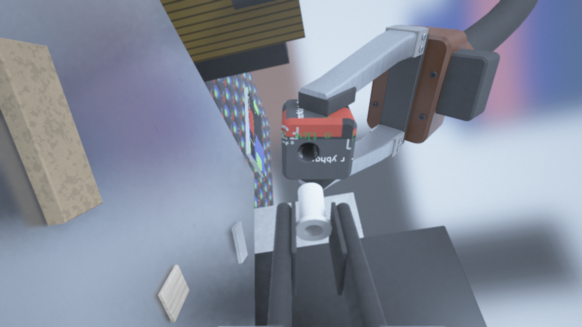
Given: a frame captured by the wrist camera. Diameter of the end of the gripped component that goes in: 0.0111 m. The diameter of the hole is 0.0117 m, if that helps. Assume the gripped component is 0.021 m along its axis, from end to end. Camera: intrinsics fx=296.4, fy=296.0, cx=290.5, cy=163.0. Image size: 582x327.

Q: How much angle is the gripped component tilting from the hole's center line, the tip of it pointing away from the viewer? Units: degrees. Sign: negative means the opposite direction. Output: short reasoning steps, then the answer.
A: If it were straight, the gripped component would be seen about 38° from end-on
It's seen about 48° from end-on
Its rear end leans 48 - 38 = 10° away from the viewer, so its tip points toward the viewer
Answer: -10
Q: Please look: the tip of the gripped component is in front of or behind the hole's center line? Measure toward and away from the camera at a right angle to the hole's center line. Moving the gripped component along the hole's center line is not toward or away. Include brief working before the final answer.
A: Tip at (310, 191), hole at (308, 152)
Gap along the axis ≈ 29.4 mm
Pushed straight in, it lands at (306, 157)
Its miss has a component of 4.4 px away from the viewer
Scale that way ≈ 1.61 px/mm
Offset = 4.4 / 1.61 = 2.7 mm
Answer: behind
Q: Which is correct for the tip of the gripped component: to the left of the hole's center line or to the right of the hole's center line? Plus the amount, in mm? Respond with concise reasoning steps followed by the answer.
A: Tip at (310, 191), hole at (308, 152)
Gap along the axis ≈ 29.4 mm
Pushed straight in, it lands at (306, 157)
Its miss has a component of 1.9 px to the left
Scale that way ≈ 1.89 px/mm
Offset = 1.9 / 1.89 = 1.0 mm
Answer: left, 1.0 mm
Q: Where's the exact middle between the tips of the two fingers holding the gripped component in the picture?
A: (312, 221)
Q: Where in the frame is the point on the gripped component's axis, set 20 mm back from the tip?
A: (313, 228)
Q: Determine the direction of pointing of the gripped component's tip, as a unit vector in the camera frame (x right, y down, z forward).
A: [-0.01, -0.67, 0.74]
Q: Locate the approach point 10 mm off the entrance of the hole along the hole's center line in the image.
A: (309, 162)
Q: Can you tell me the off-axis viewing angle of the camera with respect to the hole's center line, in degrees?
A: 31 degrees
